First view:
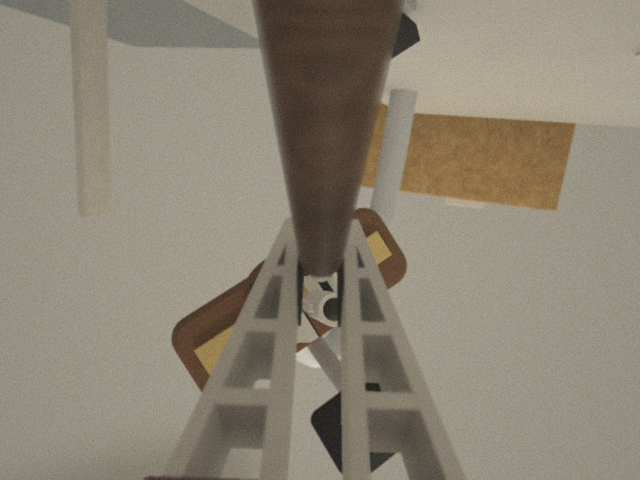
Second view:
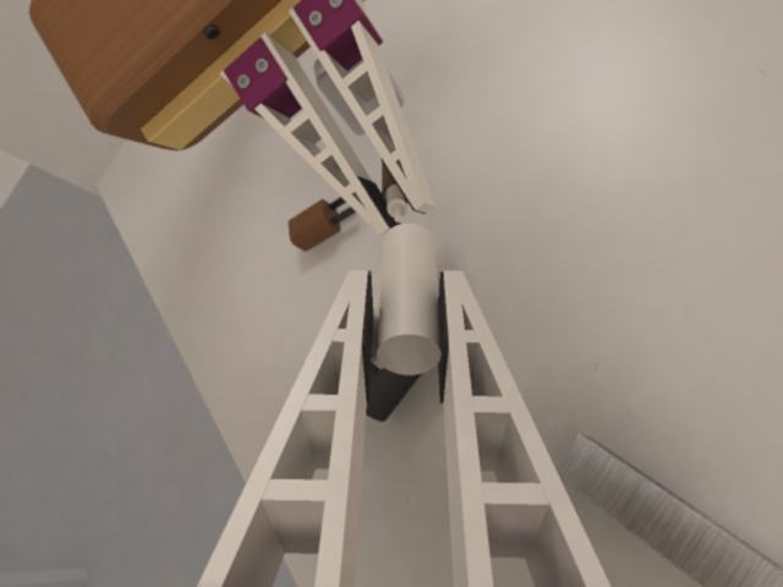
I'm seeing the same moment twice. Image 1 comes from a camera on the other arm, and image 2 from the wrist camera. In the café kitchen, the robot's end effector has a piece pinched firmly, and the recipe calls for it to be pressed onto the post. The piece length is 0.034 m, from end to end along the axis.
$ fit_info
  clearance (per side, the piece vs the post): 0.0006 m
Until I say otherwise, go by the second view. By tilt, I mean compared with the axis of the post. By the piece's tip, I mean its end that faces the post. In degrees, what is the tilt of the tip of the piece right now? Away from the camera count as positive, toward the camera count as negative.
-14.4°

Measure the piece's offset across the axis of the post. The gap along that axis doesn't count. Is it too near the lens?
Yes

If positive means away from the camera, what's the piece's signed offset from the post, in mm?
-7 mm

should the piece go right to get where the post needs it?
no

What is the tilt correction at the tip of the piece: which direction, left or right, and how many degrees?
Left, 3.7°

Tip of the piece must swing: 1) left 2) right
1
